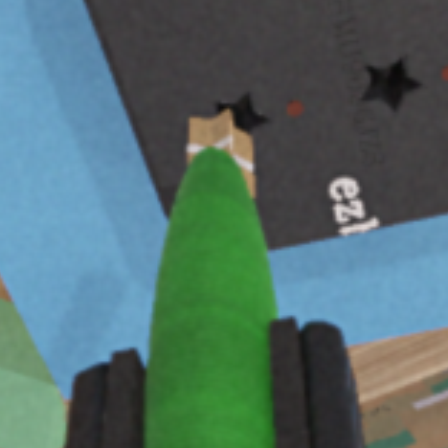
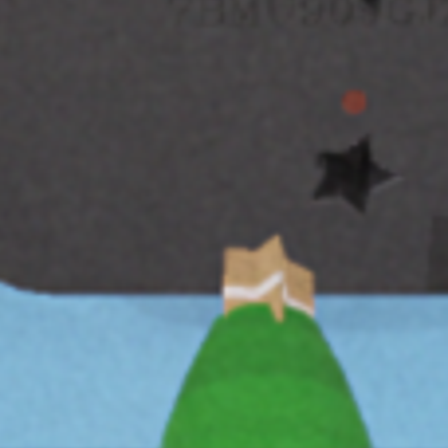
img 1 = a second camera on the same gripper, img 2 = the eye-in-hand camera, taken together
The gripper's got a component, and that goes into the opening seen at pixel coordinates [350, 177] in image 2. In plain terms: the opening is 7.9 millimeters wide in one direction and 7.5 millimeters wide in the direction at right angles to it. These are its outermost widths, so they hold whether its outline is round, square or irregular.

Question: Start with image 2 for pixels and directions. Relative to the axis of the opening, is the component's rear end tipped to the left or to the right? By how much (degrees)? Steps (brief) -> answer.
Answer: Tip at [264, 271]
20 mm back along its center line: [265, 426]
If it were straight, that would be at [265, 426]
The difference has a component of 0.0 px to the right
At about 14.26 px/mm, that's 0.0 / 14.26 = 0.0 mm
Its rear end leans asin(0.0 / 20) = 0° that way
Answer: 0 degrees
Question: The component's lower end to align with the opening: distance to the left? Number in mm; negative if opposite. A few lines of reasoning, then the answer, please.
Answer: Tip at [264, 271], opening at [350, 177]
Gap along the axis ≈ 14.3 mm
Pushed straight in, it lands at [263, 182]
Its miss has a component of 87.2 px to the left
Scale that way ≈ 11.39 px/mm
Offset = 87.2 / 11.39 = 7.7 mm
Answer: -7.7
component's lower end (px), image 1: [217, 134]
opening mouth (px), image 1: [237, 120]
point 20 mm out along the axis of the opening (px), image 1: [239, 218]
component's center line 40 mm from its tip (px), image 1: [217, 402]
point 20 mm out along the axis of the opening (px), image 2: [363, 305]
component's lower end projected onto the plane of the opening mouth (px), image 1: [216, 69]
